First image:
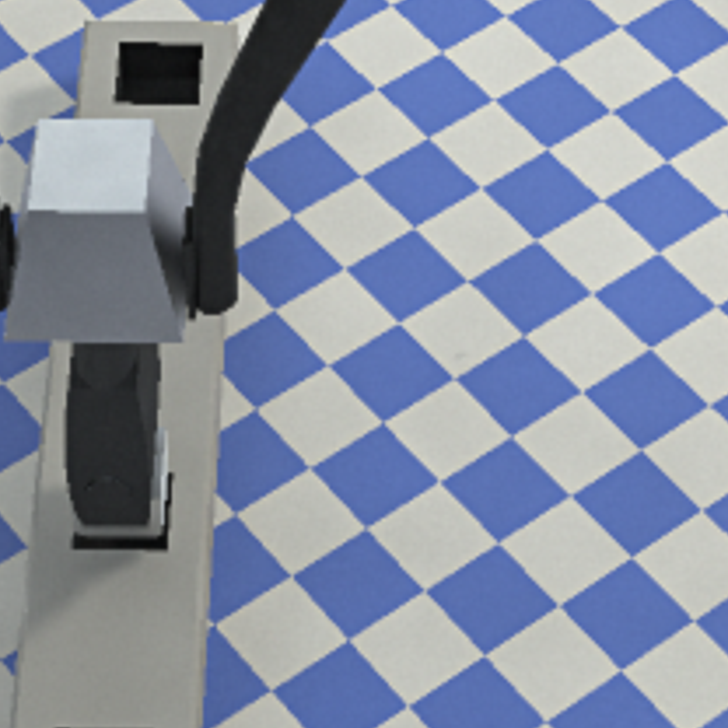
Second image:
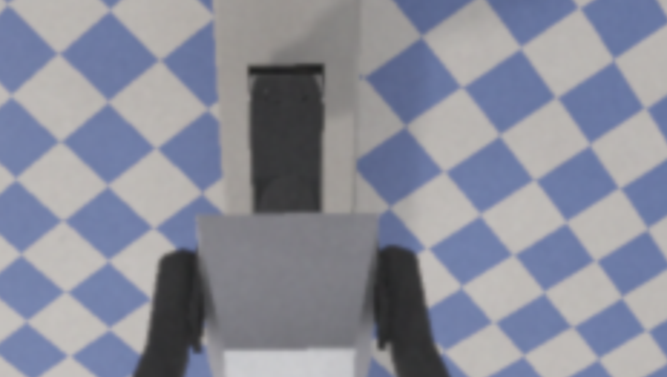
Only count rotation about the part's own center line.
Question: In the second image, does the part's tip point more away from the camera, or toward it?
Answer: Away
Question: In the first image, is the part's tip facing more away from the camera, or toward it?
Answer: Away
